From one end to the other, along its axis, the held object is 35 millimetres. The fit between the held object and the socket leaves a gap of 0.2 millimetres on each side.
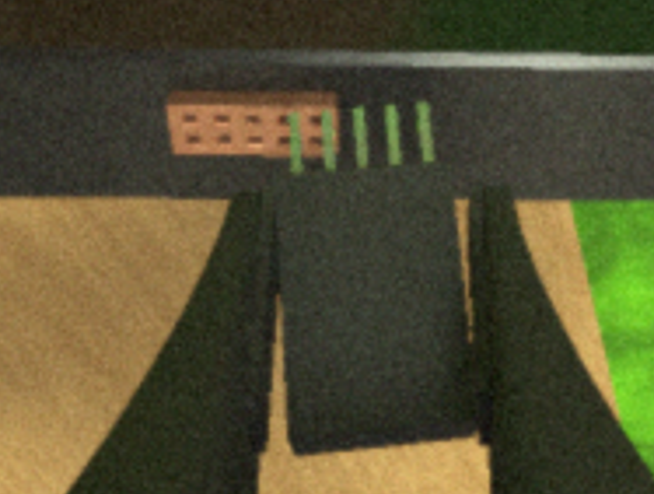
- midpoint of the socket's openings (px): (254, 131)
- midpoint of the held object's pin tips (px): (359, 116)
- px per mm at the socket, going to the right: 8.9
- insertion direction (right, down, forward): [-0.05, -0.73, 0.69]
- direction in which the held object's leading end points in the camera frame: [-0.12, -0.89, 0.44]
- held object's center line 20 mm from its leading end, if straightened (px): (355, 264)
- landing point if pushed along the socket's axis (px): (359, 100)
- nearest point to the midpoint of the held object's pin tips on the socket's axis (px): (252, 147)
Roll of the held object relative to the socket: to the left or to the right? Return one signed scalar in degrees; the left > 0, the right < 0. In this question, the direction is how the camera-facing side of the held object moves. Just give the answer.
2.4
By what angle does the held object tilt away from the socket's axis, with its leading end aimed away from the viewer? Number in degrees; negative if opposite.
-16.6
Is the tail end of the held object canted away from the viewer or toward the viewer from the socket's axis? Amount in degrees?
away, 16.6°
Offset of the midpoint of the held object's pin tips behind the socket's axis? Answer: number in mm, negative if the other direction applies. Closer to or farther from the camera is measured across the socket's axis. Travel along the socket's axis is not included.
-6.1
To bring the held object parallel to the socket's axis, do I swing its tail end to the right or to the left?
left
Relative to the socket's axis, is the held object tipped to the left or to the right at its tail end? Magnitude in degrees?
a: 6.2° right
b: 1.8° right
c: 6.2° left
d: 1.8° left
a
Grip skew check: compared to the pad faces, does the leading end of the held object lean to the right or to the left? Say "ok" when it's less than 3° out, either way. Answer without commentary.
left
